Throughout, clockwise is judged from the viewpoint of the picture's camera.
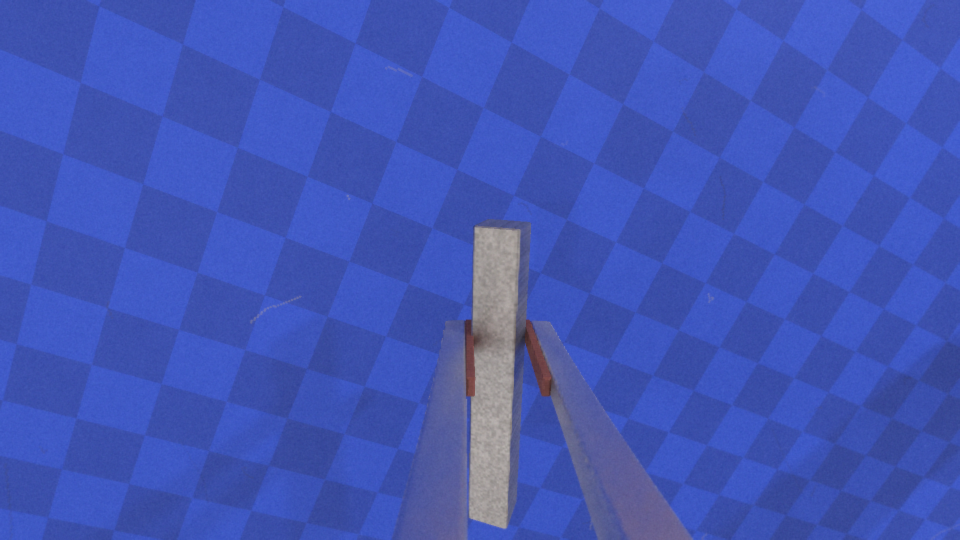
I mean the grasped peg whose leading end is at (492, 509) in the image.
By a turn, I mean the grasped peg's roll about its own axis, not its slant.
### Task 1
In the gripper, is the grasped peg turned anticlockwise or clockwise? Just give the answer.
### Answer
Clockwise
